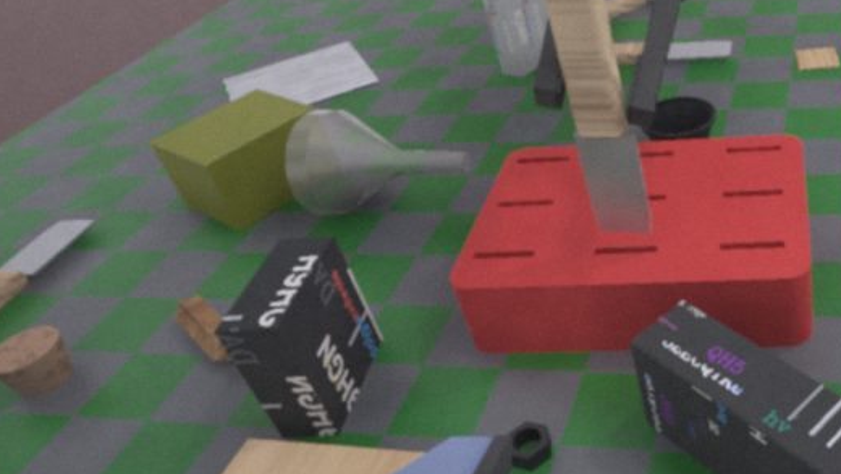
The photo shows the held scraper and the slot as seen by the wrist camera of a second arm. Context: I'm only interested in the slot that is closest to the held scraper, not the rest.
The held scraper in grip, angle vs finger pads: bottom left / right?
Right
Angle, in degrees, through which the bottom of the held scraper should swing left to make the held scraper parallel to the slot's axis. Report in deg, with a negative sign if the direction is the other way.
1.0
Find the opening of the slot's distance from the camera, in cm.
27.8 cm
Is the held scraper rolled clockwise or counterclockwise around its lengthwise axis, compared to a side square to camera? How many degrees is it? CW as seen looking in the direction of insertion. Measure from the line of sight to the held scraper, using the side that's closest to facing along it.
Clockwise, 25.9°
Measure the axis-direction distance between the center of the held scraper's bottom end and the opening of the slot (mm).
7 mm
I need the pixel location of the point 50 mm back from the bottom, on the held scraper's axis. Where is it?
(598, 106)
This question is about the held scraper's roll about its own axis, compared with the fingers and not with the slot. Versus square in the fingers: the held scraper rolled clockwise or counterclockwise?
Clockwise
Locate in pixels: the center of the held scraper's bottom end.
(626, 231)
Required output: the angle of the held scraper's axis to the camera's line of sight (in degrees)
53.2°
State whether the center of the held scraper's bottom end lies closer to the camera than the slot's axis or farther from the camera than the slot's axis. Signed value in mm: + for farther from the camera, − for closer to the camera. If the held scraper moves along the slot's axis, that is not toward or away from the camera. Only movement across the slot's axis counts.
1
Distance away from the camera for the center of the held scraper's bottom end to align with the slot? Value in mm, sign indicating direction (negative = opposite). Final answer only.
-1
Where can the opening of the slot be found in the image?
(625, 250)
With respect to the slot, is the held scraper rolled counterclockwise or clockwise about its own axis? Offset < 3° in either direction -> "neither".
Clockwise
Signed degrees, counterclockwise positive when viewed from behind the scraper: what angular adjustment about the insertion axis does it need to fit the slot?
+10.2
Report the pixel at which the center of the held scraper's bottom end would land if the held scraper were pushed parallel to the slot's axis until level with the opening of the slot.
(629, 247)
